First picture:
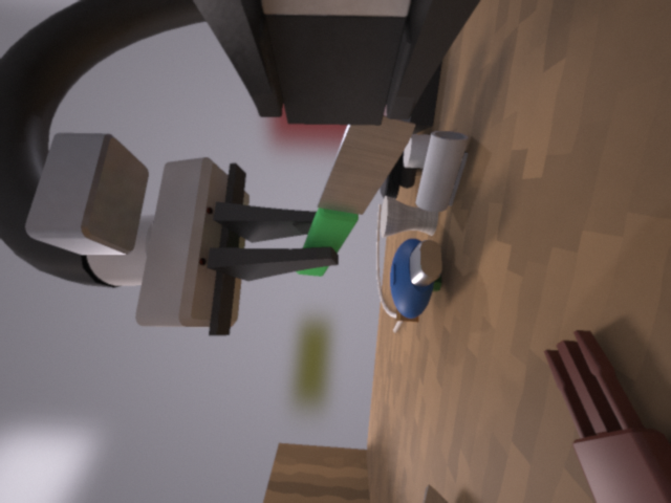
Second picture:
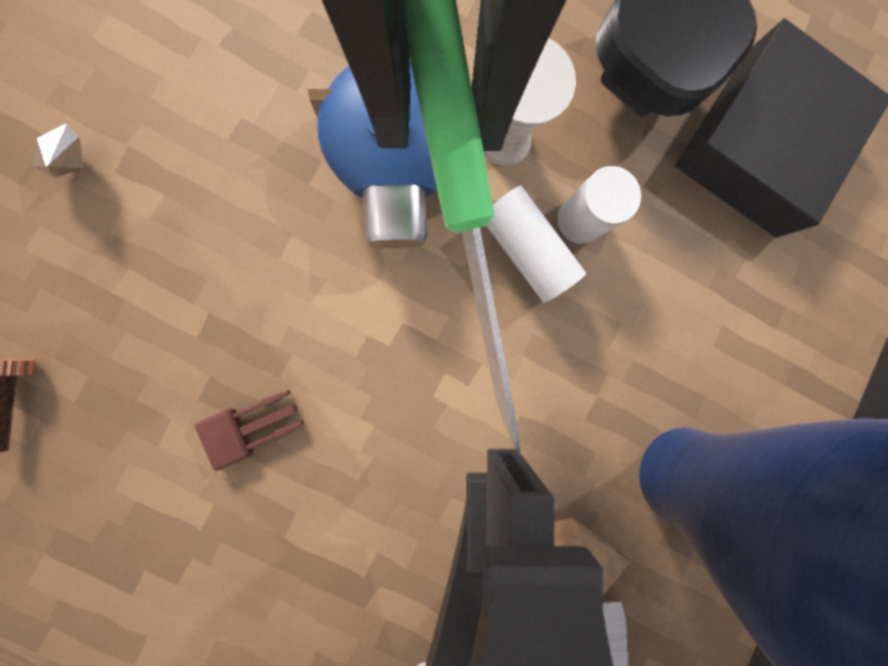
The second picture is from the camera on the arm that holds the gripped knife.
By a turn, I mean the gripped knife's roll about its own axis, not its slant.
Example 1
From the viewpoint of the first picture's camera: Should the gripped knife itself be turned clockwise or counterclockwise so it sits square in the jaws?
Counterclockwise
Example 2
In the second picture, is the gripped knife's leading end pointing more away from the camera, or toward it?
Away
